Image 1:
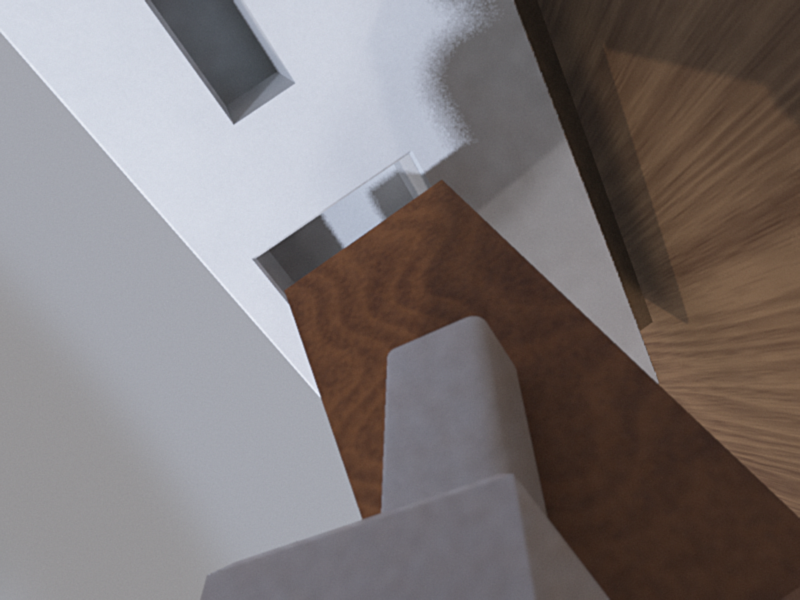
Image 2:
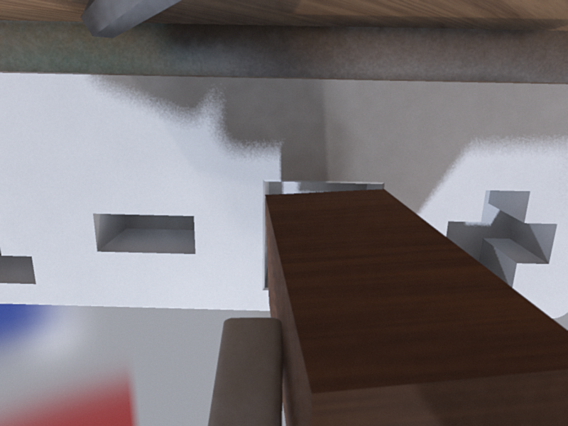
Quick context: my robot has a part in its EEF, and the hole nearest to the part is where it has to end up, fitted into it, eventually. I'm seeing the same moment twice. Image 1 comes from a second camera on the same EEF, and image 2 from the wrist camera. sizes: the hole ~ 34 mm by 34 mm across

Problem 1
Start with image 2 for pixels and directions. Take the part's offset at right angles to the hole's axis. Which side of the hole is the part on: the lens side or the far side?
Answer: the lens side
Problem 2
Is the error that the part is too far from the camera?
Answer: No
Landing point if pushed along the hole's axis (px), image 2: (321, 233)
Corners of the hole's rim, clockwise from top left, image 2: (265, 181), (382, 184), (373, 291), (264, 288)
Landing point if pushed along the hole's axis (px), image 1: (386, 270)
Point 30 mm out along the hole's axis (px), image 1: (434, 349)
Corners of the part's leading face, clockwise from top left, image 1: (284, 290), (441, 179), (509, 301), (378, 392)
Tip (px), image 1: (406, 296)
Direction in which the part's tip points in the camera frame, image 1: [-0.33, -0.53, 0.78]
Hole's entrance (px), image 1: (379, 275)
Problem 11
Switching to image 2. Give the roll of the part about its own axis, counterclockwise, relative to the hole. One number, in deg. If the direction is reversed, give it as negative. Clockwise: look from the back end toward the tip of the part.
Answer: 2
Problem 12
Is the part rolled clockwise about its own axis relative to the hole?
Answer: No
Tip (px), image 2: (324, 247)
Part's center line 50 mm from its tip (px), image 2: (388, 373)
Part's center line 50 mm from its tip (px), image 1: (558, 529)
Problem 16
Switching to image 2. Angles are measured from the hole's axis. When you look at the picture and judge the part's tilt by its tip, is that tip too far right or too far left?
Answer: The tip is too far left.
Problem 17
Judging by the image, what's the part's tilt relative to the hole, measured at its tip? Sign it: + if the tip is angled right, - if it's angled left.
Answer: -6°
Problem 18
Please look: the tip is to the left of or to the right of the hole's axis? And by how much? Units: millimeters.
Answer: Right, 0.5 mm
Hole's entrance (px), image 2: (321, 238)
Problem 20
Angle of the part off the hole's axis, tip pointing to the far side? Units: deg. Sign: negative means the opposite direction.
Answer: -4
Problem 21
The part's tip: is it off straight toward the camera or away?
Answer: Toward, by 4°.
